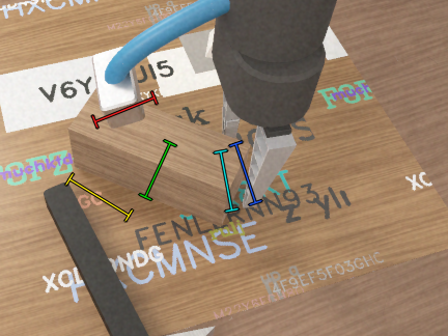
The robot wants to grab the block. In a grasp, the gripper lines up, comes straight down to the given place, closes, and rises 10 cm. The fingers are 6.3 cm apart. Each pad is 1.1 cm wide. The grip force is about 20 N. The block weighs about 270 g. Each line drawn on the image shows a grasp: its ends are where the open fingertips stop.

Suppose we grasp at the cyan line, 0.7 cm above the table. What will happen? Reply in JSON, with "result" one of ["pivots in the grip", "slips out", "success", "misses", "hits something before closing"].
{"result": "hits something before closing"}
